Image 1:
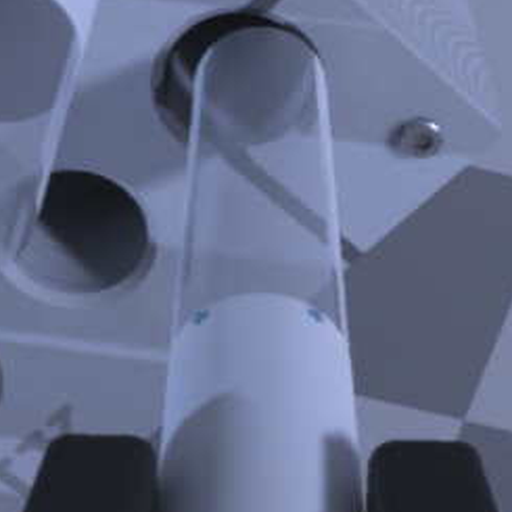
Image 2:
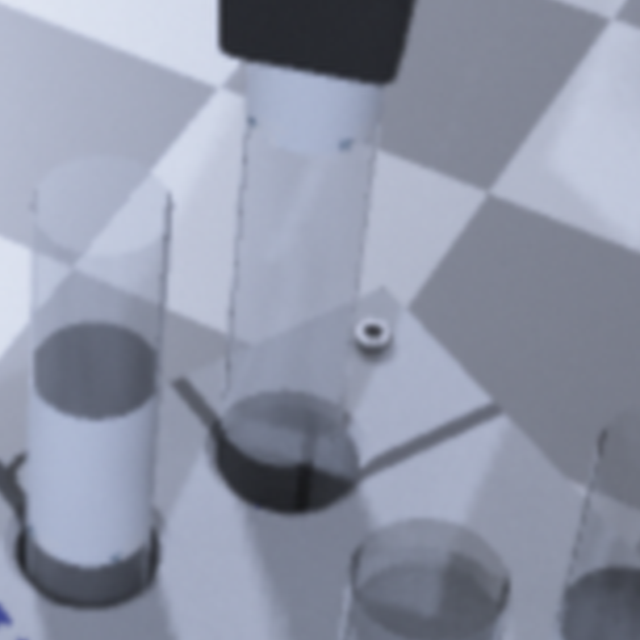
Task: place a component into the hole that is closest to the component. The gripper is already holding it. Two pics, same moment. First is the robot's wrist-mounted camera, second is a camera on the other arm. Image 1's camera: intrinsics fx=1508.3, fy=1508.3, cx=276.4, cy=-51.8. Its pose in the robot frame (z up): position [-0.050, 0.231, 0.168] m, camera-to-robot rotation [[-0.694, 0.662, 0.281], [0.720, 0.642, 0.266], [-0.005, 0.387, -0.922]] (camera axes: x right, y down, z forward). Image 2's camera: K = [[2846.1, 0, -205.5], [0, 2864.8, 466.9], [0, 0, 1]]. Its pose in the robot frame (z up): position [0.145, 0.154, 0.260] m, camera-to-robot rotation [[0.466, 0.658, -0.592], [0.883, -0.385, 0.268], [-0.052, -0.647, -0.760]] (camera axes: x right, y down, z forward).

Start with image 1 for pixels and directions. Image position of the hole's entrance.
(238, 86)
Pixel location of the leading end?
(260, 81)
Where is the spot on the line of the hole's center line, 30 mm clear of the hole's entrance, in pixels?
(227, 277)
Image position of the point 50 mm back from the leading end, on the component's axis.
(259, 461)
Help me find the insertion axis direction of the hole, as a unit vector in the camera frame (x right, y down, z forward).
[0.00, -0.39, 0.92]
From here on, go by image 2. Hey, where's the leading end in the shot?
(280, 424)
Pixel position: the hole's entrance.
(288, 451)
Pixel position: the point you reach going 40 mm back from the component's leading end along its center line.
(311, 119)
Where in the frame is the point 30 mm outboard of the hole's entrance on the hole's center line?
(314, 235)
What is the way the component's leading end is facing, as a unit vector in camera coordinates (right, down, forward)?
[0.06, 0.66, 0.75]
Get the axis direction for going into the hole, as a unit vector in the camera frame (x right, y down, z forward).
[0.05, 0.65, 0.76]
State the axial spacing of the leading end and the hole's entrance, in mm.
1.5 mm
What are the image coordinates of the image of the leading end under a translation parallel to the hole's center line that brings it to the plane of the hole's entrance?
(279, 433)
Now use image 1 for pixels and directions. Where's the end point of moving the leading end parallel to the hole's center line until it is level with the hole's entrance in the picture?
(260, 73)
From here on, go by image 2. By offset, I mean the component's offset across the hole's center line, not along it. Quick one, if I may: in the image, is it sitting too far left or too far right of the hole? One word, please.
left
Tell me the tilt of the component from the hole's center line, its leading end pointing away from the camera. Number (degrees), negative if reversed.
-1
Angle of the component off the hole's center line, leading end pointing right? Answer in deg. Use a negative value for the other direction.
1
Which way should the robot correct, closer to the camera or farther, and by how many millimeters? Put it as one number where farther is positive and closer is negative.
-2.2 mm
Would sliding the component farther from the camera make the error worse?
Yes
